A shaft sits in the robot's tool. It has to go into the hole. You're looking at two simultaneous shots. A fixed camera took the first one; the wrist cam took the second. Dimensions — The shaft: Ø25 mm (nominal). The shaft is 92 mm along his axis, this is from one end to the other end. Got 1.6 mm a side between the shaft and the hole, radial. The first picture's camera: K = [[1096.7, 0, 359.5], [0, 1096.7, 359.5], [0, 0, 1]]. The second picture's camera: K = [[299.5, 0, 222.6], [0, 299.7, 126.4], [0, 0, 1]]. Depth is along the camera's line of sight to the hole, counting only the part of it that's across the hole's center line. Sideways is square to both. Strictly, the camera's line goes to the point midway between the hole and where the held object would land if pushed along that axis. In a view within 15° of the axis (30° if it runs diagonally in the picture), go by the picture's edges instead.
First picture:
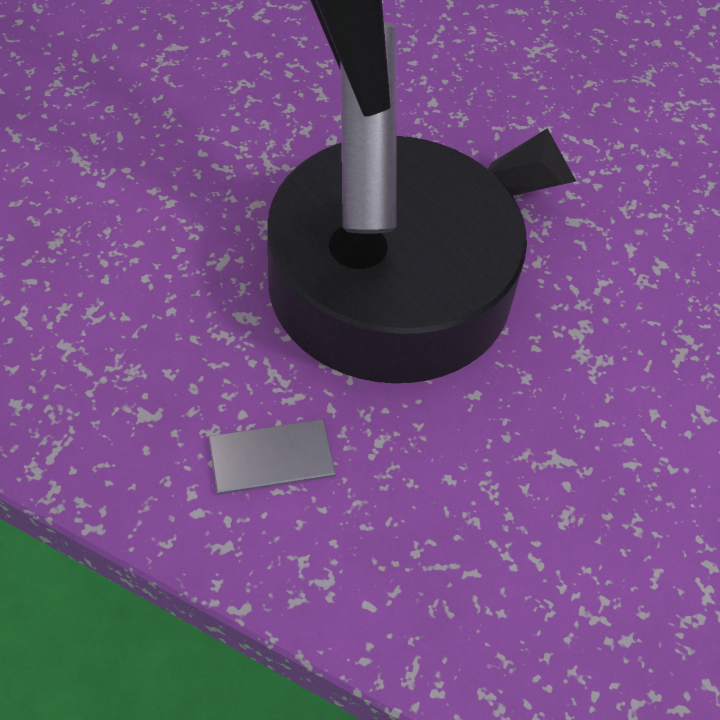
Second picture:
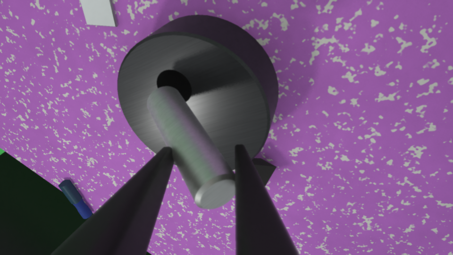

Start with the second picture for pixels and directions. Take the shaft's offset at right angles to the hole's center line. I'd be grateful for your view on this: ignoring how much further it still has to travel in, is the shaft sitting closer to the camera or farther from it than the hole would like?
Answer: farther
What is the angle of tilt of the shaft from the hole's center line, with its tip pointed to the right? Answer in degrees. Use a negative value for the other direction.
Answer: -34
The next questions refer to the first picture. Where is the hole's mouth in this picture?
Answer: [358, 245]
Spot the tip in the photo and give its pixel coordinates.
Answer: [369, 231]
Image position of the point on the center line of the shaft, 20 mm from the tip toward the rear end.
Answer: [369, 187]
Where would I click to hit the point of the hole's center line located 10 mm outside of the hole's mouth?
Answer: [359, 232]
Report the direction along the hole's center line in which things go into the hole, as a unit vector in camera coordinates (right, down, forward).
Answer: [-0.06, 0.56, 0.82]
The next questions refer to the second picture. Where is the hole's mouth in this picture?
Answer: [174, 87]
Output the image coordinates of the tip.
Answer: [163, 100]
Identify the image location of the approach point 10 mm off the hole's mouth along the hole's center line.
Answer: [168, 93]
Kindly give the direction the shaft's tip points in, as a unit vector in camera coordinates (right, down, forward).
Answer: [-0.44, -0.58, 0.68]
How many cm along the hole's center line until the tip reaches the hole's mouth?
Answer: 1.31 cm
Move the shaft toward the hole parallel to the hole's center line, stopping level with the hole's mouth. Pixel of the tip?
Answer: [171, 91]
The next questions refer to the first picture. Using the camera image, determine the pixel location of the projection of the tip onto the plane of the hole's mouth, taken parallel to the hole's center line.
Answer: [367, 249]
